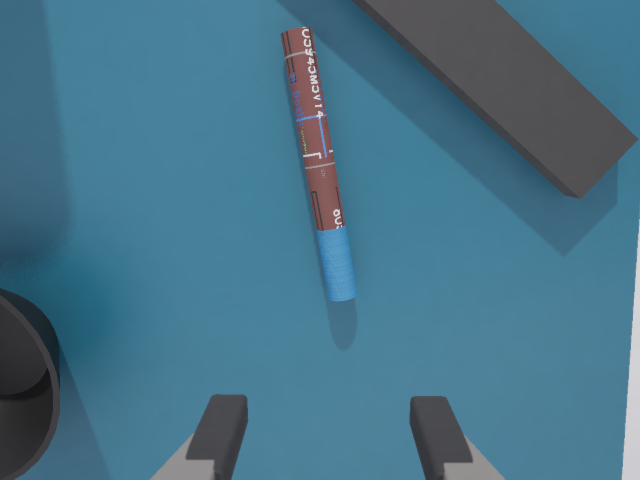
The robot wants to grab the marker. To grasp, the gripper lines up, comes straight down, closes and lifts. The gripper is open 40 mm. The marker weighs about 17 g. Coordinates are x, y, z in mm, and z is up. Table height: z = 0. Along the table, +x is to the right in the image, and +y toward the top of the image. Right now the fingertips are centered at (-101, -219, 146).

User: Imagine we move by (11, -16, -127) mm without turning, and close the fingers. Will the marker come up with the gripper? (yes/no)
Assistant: no

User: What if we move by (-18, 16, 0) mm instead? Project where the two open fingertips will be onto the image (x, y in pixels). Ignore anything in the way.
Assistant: (173, 349) and (338, 350)

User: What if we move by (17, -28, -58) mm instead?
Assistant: (321, 385) and (424, 386)

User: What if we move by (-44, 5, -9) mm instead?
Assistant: (90, 370) and (239, 371)

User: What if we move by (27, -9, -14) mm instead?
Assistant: (351, 408) and (494, 410)
